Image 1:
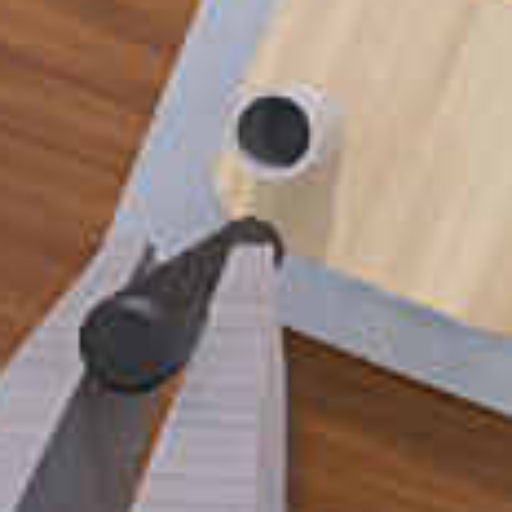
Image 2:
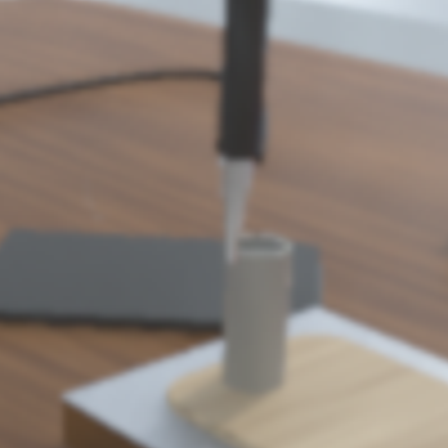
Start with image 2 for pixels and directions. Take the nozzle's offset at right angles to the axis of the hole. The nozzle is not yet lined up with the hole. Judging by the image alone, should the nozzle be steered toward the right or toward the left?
Toward the right
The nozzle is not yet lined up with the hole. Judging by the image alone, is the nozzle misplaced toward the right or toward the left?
Toward the left
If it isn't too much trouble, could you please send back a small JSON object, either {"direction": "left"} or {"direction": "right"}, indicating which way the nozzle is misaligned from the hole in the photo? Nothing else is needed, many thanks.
{"direction": "left"}
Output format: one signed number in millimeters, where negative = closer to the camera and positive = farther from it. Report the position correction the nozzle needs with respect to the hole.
13
